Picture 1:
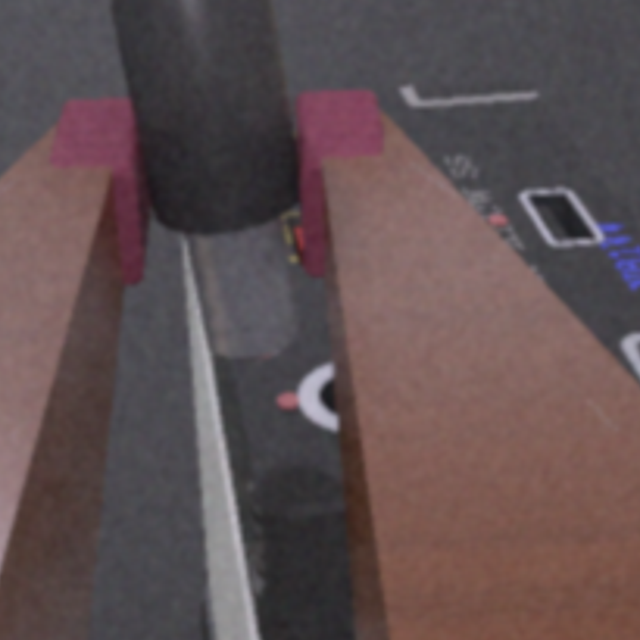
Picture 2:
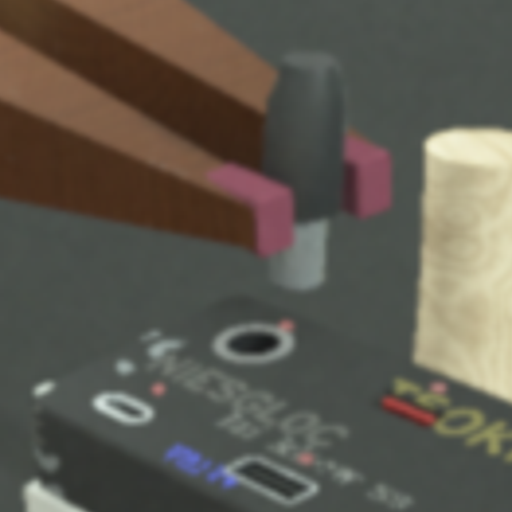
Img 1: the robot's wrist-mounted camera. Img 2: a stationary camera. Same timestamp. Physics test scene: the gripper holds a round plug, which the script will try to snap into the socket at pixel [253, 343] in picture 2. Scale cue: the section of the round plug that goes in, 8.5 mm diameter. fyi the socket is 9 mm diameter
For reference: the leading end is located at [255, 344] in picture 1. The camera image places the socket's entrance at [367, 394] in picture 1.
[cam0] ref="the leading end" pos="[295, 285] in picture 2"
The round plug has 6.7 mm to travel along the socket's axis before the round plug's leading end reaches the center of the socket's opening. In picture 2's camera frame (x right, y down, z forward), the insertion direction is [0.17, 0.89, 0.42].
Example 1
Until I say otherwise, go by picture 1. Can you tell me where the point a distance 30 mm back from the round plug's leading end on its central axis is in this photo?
[195, 17]
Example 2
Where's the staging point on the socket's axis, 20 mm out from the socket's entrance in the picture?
[365, 197]
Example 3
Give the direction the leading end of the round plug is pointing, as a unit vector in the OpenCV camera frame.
[0.13, 0.88, 0.46]
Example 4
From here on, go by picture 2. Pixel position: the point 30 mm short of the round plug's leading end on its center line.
[306, 113]
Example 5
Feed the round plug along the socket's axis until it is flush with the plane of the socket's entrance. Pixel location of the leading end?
[297, 321]
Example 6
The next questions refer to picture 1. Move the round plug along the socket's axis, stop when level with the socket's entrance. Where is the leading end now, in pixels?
[258, 407]
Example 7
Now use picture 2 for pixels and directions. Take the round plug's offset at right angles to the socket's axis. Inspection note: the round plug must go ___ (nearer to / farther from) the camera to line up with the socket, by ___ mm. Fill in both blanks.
Nearer to, 7.1 mm
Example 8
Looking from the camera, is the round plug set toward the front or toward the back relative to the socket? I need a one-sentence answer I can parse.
It is set toward the back.
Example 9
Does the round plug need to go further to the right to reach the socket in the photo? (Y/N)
N
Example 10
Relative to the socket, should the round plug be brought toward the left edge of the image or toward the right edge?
It should be brought toward the left edge.
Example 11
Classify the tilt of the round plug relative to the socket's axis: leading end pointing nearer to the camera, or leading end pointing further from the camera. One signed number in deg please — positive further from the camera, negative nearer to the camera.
-2.5
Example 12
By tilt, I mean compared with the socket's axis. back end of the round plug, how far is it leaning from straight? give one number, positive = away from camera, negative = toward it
+2.5°
